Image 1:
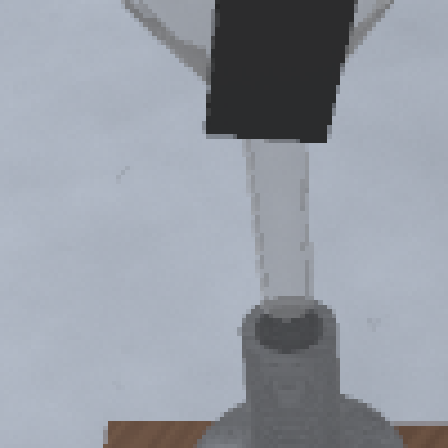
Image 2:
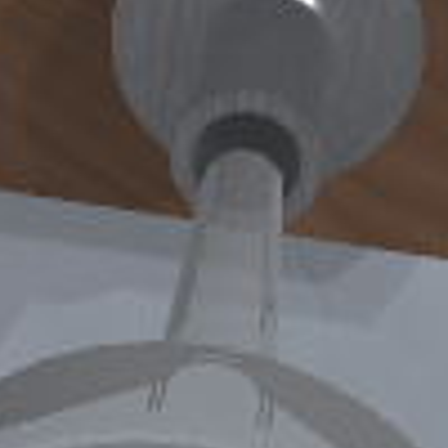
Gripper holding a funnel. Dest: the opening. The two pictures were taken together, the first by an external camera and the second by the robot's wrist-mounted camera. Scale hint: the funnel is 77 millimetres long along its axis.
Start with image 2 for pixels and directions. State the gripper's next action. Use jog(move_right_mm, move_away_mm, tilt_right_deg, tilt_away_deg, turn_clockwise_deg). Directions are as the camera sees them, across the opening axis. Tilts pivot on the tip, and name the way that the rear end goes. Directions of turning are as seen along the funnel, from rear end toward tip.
jog(-0.1, 0.1, 0, 0, 0)
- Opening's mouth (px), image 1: (289, 328)
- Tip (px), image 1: (286, 302)
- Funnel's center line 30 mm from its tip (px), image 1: (277, 159)
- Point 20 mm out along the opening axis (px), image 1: (282, 237)
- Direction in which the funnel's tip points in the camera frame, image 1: [0.07, 0.62, 0.78]
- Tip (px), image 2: (243, 186)
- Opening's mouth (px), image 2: (246, 162)
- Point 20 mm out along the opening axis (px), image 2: (231, 253)
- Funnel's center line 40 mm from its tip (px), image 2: (210, 406)
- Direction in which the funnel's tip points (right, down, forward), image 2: [0.11, -0.24, 0.96]
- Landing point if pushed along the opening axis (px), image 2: (247, 161)
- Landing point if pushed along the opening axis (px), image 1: (288, 328)
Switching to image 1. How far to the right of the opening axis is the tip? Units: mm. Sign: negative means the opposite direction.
-0.1
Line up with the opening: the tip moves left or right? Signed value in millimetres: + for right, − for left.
0.1
